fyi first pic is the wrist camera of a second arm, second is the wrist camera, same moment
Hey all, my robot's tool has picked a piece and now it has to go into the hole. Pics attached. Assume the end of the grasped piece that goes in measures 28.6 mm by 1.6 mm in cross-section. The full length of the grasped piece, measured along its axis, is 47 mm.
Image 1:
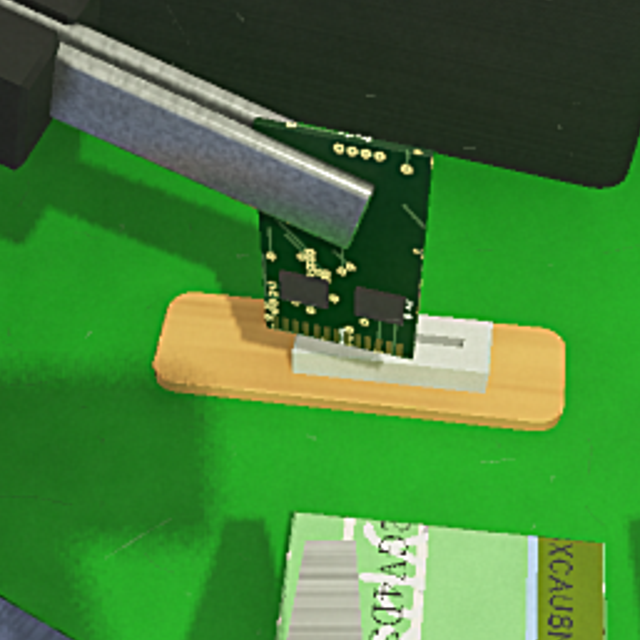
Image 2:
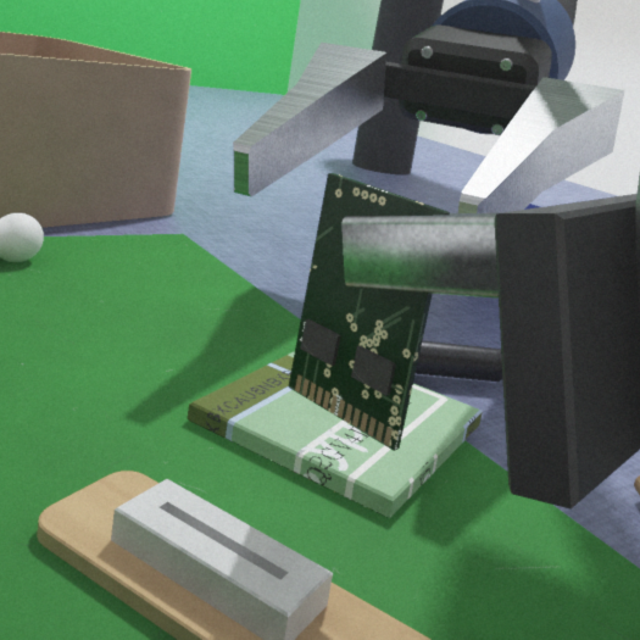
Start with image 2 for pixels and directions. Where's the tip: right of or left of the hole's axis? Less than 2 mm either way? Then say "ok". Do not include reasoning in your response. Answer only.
Right

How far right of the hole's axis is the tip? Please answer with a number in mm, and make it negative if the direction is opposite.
19

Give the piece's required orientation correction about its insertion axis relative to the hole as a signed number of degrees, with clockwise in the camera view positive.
-9.7°

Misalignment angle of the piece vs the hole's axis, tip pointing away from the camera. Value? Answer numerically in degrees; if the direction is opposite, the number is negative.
-0.3

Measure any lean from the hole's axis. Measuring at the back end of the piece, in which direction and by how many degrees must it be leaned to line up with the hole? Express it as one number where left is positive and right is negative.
+1.6°

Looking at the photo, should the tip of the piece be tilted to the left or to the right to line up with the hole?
To the right.

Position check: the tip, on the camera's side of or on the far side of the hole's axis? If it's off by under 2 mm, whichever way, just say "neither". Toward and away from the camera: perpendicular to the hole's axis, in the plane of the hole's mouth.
Far side
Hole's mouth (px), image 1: (393, 335)
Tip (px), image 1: (339, 341)
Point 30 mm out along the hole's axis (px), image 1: (405, 227)
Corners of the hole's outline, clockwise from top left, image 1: (325, 324), (464, 338), (463, 347), (323, 333)
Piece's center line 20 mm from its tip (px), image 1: (340, 263)
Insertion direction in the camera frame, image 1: [0.01, 0.51, 0.86]
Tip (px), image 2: (340, 417)
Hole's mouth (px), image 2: (220, 538)
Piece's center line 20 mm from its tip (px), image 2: (359, 323)
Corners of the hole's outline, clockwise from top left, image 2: (158, 507), (167, 501), (288, 572), (280, 580)
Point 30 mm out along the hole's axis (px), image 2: (242, 389)
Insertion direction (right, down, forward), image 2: [-0.16, 0.97, 0.16]
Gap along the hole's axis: 21 mm
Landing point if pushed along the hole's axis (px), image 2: (325, 509)
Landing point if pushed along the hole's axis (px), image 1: (336, 410)

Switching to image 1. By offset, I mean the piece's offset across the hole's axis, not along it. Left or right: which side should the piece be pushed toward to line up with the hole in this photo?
right

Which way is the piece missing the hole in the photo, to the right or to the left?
It's missing it to the left.
